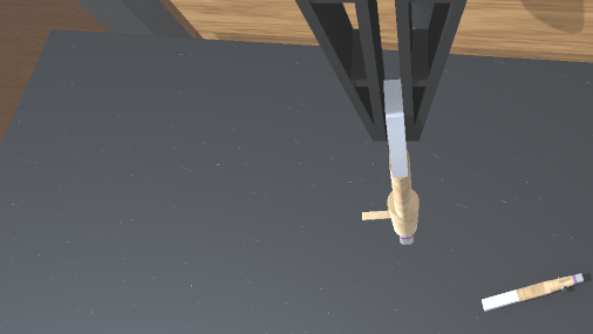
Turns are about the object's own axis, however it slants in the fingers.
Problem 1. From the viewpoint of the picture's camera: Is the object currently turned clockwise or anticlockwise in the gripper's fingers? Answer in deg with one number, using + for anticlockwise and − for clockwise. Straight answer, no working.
4
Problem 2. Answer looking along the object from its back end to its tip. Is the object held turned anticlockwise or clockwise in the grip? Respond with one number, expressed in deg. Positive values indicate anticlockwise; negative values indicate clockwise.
4
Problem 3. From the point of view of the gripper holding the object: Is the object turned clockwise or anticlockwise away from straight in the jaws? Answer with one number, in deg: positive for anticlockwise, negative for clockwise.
4
